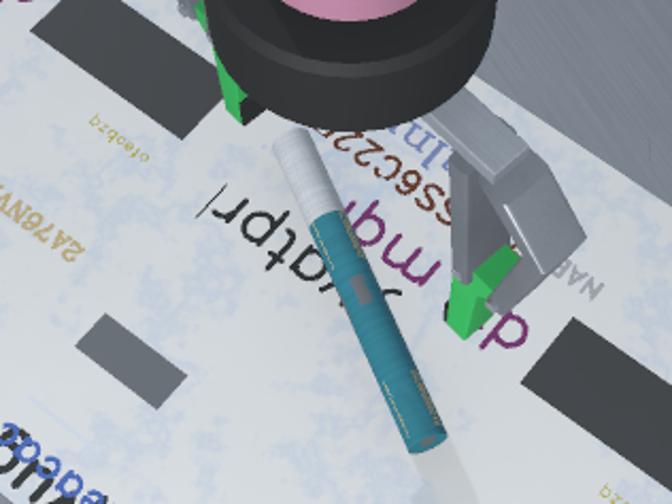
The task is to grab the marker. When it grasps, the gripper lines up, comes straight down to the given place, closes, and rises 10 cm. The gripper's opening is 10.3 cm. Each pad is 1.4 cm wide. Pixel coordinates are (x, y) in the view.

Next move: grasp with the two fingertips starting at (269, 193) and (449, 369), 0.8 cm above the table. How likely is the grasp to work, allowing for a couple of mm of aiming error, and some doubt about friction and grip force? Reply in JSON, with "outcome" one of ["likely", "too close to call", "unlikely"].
{"outcome": "too close to call"}
